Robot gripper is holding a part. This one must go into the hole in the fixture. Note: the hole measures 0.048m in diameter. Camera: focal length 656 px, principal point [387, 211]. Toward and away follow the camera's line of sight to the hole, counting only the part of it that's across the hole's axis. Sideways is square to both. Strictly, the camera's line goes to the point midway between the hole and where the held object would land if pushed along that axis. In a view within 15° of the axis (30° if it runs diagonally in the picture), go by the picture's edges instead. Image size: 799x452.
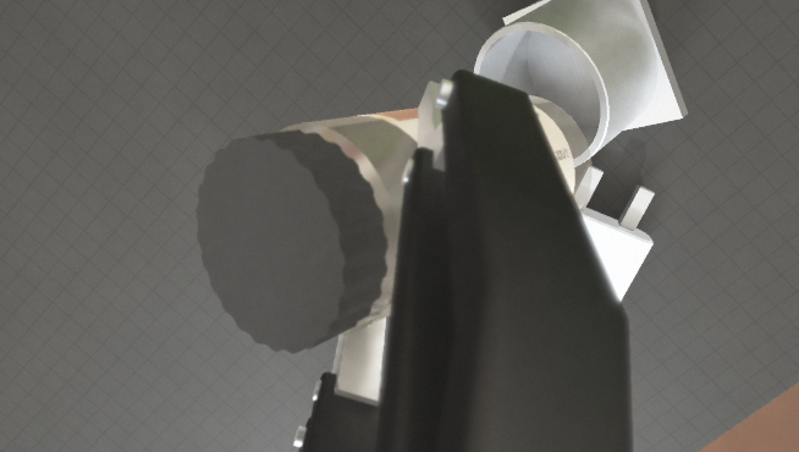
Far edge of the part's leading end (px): [478, 194]
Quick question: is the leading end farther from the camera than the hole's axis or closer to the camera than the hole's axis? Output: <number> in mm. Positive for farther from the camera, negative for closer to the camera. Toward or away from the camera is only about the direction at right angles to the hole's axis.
0
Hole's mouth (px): [535, 100]
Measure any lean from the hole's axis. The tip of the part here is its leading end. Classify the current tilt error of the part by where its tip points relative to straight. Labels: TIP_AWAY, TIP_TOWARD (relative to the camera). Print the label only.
TIP_AWAY
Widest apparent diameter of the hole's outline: 142 px
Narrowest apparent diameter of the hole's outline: 110 px
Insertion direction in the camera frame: [0.69, -0.48, 0.54]
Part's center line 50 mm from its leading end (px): [436, 194]
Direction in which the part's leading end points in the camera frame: [0.63, -0.20, 0.75]
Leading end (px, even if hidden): [525, 166]
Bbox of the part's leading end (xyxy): [470, 101, 587, 229]
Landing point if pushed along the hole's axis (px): [564, 136]
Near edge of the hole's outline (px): [583, 62]
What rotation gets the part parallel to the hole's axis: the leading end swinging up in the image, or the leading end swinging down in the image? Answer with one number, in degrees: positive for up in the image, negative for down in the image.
11
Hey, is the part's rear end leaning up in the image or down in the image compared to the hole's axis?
Up
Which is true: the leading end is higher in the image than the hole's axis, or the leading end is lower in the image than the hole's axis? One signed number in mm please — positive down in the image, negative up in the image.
16
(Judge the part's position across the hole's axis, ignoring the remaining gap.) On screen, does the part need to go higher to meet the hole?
Yes
